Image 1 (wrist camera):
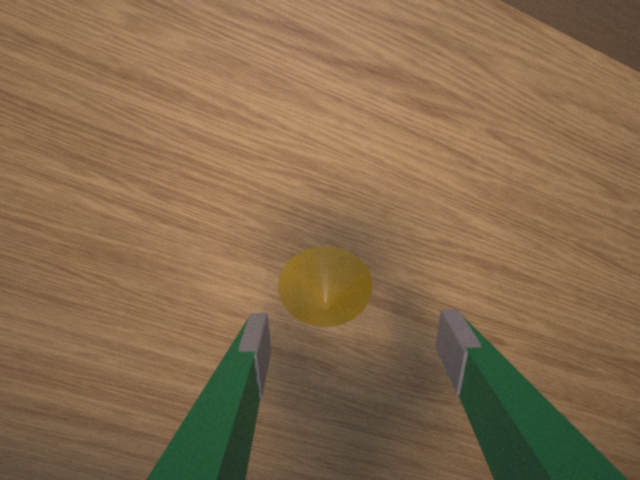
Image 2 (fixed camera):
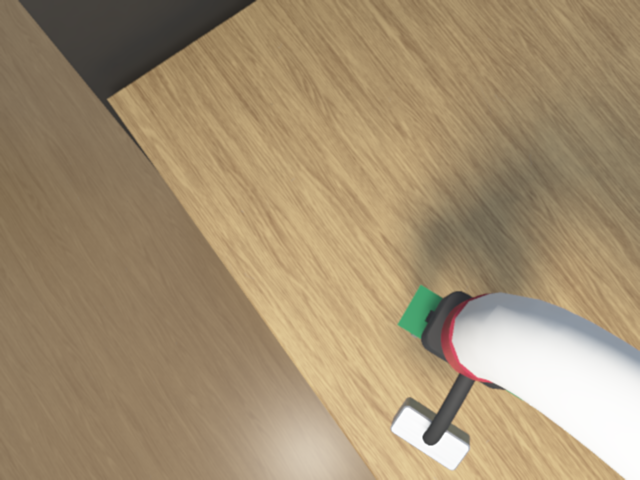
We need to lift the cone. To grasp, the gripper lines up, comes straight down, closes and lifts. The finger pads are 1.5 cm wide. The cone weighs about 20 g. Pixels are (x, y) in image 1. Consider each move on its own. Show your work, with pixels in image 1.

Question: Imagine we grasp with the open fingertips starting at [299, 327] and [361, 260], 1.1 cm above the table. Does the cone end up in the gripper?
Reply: Way in: clear.
The fingers overlap it by 0.9 cm from their tips.
They meet a corner or a slope.
That's too steep for friction to hold.
Answer: No

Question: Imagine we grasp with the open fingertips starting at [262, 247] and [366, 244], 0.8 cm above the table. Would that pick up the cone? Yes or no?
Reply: Way in: clear.
Between the pads: nothing. They close 0.6 cm short of it.
Answer: No
